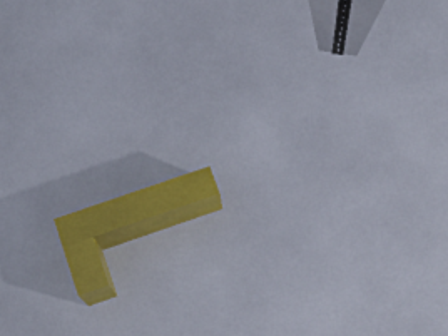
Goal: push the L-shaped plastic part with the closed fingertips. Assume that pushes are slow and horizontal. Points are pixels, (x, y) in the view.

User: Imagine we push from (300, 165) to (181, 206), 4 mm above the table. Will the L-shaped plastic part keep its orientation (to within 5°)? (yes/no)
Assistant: yes
